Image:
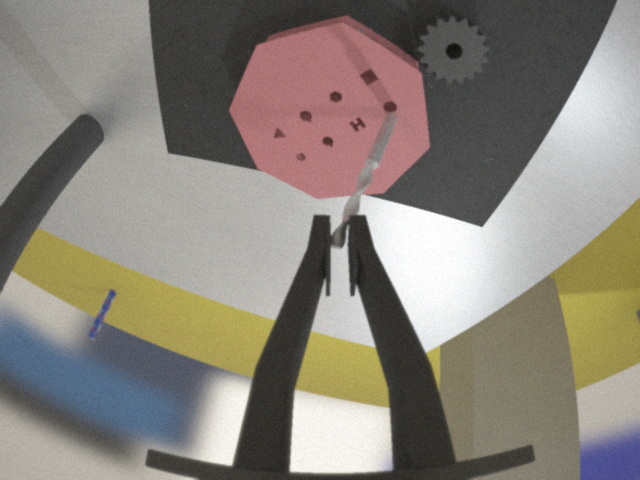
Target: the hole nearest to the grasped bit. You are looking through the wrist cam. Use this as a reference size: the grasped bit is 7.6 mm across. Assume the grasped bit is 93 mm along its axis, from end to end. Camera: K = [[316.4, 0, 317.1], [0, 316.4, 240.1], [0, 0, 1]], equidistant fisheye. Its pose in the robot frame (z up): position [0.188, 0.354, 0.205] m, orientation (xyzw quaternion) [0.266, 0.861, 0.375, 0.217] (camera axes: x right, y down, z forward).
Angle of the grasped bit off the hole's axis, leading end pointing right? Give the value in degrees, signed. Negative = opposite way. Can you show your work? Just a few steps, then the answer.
Leading end at [392, 115]
50 mm back along its center line: [366, 176]
If it were straight, that would be at [393, 162]
The difference has a component of 28.2 px left
At about 1.97 px/mm, that's 28.2 / 1.97 = 14.3 mm
Its rear end leans asin(14.3 / 50) = 17° that way, so its leading end points right
Answer: 17

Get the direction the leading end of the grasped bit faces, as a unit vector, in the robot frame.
[-0.36, -0.06, -0.93]

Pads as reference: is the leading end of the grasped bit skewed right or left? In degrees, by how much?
right, 23°

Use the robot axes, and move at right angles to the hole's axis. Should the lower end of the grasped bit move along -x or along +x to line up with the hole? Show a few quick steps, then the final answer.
Move right ≈ -1.2 mm, along [-0.87, 0.50, 0.00]
Move to the far side ≈ -4.9 mm, along [0.50, 0.87, 0.00]
x: -1.2 × -0.87 + -4.9 × 0.5 = -1.4 mm
Answer: -x

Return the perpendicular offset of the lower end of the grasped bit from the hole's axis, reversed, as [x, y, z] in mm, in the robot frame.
[-1.4, -4.8, 0.0]

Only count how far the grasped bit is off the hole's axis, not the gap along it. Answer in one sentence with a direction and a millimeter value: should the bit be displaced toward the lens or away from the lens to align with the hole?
It should be displaced 4.9 mm toward the lens.

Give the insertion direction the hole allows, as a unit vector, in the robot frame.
[0.00, 0.00, -1.00]

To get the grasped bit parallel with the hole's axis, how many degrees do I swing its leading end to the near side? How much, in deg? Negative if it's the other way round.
-14

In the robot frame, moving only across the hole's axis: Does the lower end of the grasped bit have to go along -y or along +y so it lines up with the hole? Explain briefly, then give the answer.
Move right ≈ -1.2 mm, along [-0.87, 0.50, 0.00]
Move to the far side ≈ -4.9 mm, along [0.50, 0.87, 0.00]
y: -1.2 × 0.5 + -4.9 × 0.87 = -4.9 mm
Answer: -y
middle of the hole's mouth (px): [390, 107]
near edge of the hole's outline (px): [390, 101]
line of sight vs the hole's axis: 26°
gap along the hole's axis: 2.3 mm
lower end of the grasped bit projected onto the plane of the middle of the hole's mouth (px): [392, 114]
